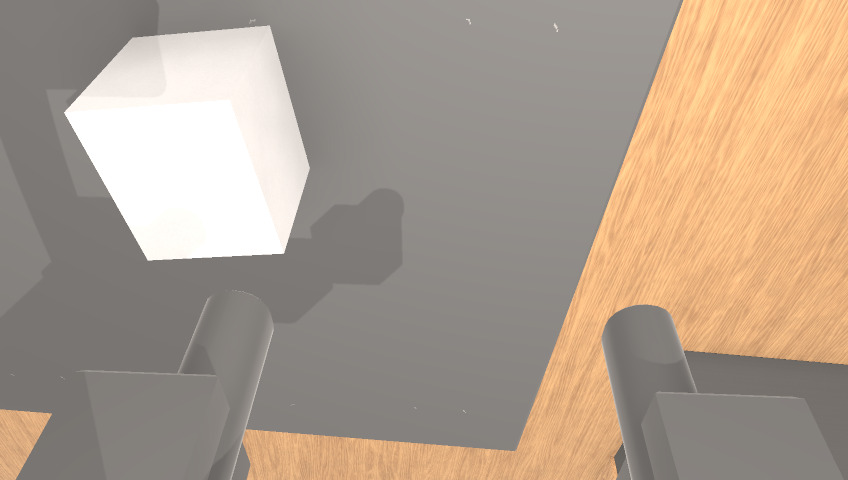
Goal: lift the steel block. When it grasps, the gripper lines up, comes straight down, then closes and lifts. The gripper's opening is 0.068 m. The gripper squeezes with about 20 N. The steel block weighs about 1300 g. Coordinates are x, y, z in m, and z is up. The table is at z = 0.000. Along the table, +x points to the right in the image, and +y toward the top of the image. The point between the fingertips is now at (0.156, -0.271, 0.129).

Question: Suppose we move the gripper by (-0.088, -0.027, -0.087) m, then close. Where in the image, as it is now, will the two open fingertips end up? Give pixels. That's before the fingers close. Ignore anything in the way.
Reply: (88, 168) and (283, 174)

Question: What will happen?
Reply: It's held firmly, and lifts cleanly.

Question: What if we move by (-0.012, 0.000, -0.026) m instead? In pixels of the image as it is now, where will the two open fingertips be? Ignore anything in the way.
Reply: (247, 232) and (532, 241)

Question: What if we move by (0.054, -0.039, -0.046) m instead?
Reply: (505, 292) and (733, 299)

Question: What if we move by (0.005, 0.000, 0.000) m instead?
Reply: (297, 317) and (628, 329)
